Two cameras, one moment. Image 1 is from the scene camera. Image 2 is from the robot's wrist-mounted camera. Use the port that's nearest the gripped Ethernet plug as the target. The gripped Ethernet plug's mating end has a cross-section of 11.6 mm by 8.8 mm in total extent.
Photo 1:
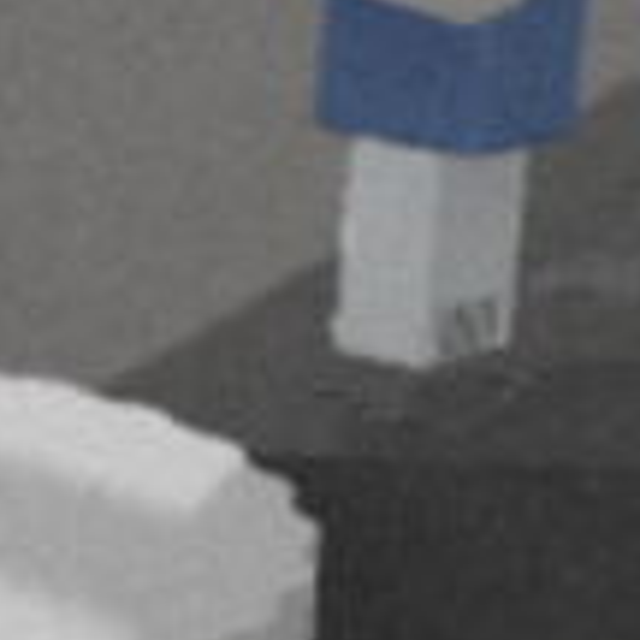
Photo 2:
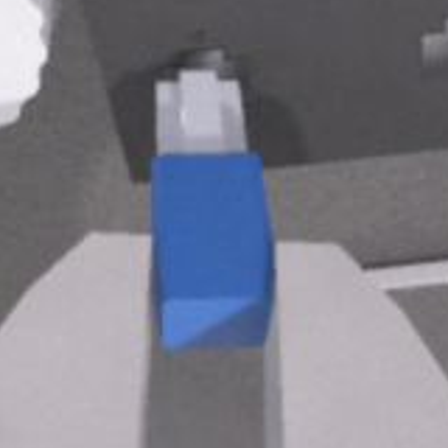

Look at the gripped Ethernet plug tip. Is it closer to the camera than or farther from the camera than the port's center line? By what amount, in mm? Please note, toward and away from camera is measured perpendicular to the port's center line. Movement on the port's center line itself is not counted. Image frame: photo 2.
1 mm closer

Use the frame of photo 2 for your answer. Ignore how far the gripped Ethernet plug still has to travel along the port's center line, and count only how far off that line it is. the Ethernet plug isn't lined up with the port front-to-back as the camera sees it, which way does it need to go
back, away from the camera

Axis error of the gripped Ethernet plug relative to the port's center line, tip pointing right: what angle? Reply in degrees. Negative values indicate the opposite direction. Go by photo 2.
-3

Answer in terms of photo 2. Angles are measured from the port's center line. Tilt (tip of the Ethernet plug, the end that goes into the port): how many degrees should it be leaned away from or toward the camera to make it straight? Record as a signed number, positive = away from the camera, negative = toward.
9°

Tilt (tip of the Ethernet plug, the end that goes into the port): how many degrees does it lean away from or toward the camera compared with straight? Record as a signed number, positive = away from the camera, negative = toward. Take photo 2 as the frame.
-9°

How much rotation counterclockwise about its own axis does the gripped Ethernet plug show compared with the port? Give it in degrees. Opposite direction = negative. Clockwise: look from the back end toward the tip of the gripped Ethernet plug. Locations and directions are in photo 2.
-11

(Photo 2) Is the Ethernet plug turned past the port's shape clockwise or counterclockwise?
clockwise
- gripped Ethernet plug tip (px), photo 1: (422, 347)
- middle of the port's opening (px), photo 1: (448, 397)
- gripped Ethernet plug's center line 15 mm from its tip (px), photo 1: (443, 131)
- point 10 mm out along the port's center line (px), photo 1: (438, 254)
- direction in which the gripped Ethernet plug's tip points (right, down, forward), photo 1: [-0.06, 0.97, 0.24]
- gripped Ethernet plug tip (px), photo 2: (196, 96)
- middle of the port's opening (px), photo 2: (208, 82)
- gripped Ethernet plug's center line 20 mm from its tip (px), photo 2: (206, 212)
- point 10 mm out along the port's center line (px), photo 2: (209, 128)
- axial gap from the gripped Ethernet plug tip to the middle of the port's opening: 4 mm
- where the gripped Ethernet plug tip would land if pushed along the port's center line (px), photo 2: (196, 79)
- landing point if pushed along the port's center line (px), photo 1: (426, 402)
